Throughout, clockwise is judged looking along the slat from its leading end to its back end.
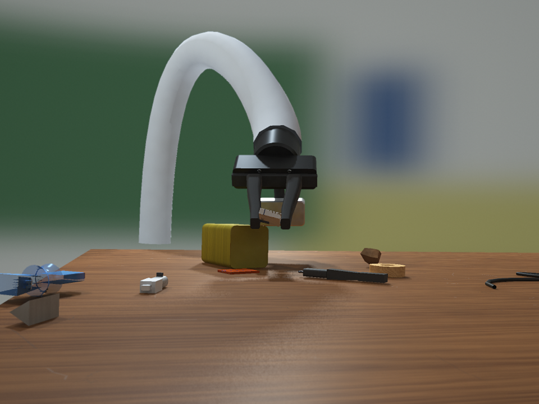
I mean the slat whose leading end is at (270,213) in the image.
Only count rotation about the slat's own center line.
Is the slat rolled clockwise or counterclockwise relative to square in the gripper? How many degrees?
14° clockwise
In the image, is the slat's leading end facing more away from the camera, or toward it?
toward
